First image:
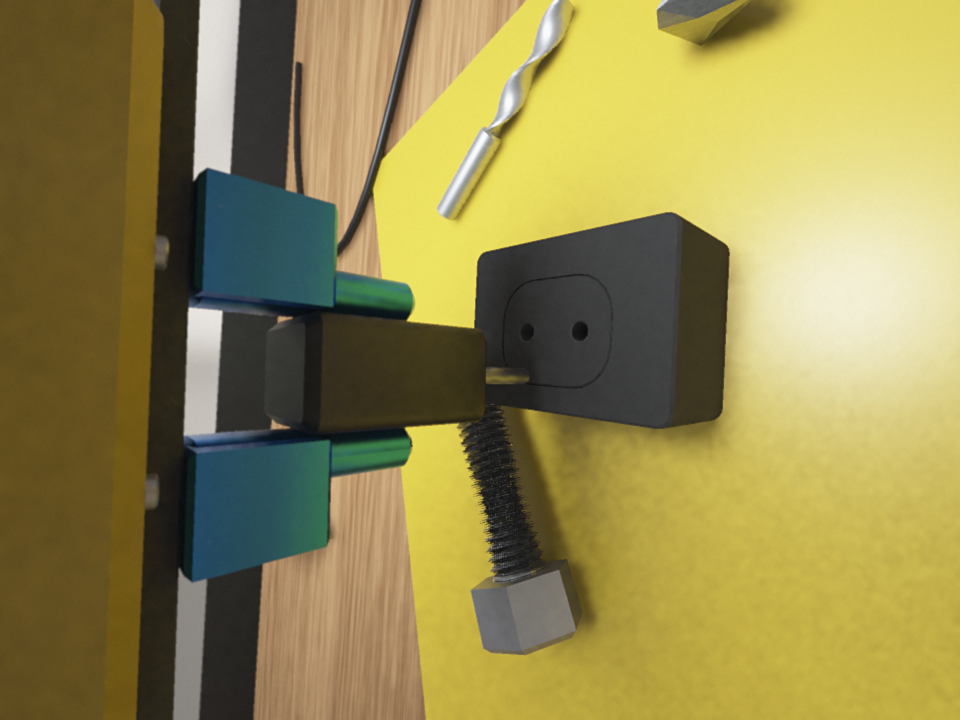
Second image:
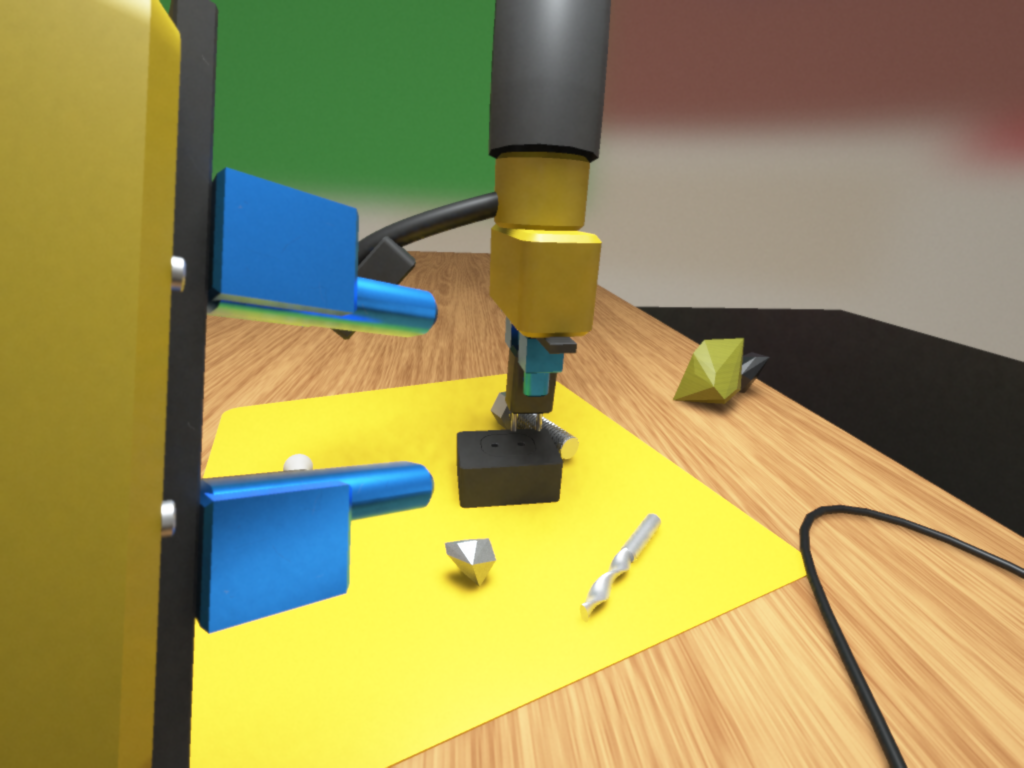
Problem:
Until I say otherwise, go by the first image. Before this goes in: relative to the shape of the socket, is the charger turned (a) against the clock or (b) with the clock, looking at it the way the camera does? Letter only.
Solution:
a
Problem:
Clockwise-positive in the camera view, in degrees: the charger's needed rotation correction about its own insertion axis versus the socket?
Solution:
3°
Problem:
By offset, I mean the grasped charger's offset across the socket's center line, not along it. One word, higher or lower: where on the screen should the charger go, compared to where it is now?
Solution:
higher
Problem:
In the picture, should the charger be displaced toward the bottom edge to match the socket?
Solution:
No
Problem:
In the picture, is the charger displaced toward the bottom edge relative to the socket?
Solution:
Yes
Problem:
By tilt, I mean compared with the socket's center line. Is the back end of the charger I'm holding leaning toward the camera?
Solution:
No.
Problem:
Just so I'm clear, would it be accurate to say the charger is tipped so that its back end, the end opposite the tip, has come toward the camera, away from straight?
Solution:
No
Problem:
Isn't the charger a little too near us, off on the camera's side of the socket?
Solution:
No
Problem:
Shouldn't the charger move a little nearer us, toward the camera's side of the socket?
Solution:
Yes
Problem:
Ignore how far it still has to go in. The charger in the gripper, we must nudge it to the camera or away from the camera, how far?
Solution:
To the camera, 15 mm.
